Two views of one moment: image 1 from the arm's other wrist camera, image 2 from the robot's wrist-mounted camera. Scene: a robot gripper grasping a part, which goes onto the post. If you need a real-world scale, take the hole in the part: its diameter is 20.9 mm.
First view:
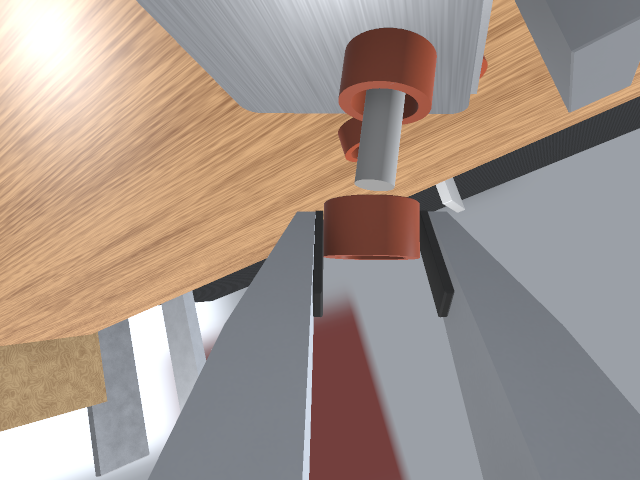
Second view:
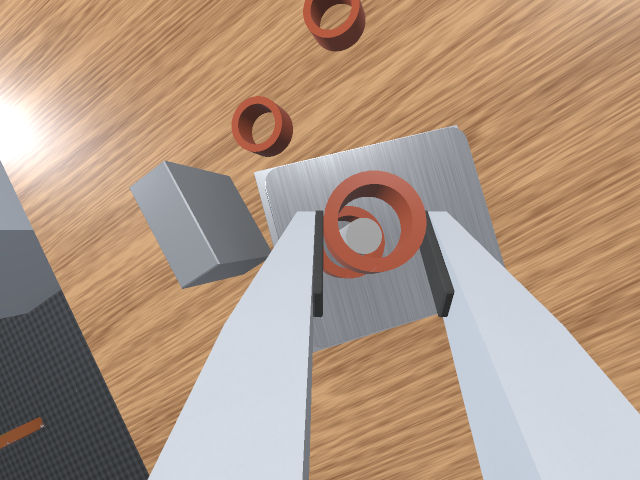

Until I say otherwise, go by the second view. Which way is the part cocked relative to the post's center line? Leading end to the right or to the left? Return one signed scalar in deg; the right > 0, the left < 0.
+6.5
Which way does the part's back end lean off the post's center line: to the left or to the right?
Left
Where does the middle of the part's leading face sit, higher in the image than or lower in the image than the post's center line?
Higher
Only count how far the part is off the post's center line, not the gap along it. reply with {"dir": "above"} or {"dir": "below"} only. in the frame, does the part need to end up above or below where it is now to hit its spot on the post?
{"dir": "below"}
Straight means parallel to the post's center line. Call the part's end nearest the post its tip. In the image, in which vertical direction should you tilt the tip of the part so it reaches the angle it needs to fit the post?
Up
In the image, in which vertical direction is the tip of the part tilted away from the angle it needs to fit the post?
Down
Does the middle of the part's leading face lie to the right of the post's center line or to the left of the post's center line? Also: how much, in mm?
0.1 mm right
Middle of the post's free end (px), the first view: [374, 185]
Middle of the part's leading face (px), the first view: [371, 203]
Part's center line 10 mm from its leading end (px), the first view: [370, 236]
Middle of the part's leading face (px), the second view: [368, 228]
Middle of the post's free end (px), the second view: [364, 235]
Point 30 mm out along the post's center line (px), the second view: [390, 225]
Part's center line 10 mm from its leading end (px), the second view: [372, 224]
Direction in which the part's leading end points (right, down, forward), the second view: [-0.02, 0.12, 0.99]
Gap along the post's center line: 5.3 mm
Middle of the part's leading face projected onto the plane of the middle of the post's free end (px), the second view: [364, 230]
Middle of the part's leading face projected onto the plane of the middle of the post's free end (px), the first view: [373, 186]
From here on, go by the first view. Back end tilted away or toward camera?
away
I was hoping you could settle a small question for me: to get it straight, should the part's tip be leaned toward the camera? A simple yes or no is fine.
No
